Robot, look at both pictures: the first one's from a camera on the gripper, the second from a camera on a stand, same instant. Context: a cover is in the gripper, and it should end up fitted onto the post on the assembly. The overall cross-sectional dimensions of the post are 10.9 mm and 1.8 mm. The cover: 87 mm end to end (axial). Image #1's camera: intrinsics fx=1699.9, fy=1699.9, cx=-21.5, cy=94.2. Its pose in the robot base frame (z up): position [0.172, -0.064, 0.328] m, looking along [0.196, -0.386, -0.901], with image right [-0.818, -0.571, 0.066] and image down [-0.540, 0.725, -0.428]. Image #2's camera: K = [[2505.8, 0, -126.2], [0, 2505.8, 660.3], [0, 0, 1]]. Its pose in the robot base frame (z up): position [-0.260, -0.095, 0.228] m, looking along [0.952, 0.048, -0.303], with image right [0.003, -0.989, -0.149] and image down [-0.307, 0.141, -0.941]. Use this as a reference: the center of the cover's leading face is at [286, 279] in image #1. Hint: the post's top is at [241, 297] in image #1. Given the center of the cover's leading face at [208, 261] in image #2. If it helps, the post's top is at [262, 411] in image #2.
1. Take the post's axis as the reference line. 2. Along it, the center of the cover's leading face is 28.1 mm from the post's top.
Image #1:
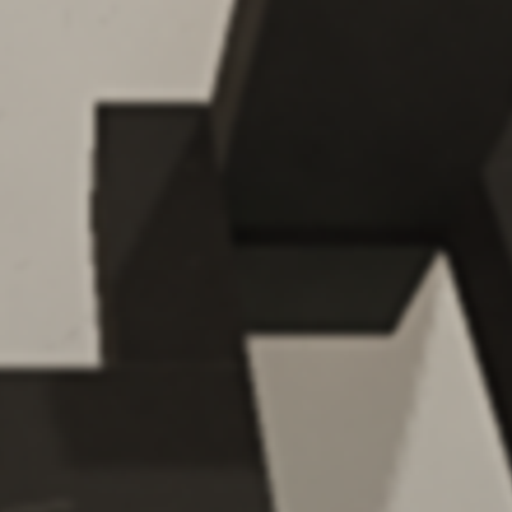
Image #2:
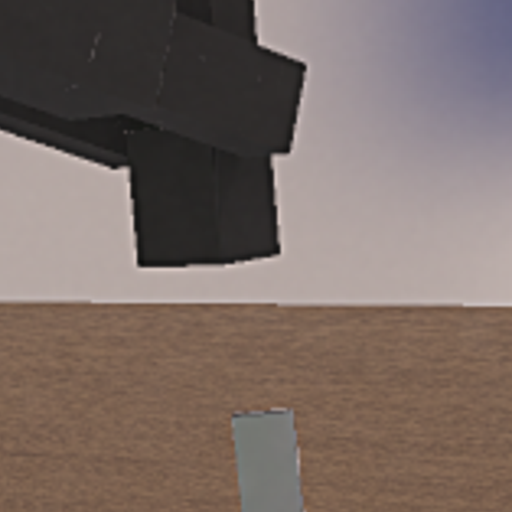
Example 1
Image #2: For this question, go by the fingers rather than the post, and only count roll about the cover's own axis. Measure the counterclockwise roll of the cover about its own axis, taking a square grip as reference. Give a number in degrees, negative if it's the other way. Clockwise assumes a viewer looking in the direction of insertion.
0
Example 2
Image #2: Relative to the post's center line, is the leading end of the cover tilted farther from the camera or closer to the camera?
Closer
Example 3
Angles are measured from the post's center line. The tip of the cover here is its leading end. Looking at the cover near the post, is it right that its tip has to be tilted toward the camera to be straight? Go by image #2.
No
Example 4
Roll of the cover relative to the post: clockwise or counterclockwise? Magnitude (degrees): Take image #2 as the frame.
Clockwise, 37°
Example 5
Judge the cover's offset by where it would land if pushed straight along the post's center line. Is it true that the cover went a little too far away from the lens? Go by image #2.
No
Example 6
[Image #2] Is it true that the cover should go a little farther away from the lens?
Yes
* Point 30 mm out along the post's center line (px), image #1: [296, 210]
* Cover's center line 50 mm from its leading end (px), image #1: [379, 39]
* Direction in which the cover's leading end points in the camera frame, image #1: [0.00, 0.50, 0.87]
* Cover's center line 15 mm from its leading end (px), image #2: [200, 173]
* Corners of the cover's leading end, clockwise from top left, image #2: [135, 268], [194, 258], [283, 254], [222, 265]
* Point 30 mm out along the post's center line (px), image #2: [244, 241]
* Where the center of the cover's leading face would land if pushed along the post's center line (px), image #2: [226, 420]
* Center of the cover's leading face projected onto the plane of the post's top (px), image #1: [234, 354]
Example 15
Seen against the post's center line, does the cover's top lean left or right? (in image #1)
Left
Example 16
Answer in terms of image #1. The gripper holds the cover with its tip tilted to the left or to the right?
The tip is tilted to the right.
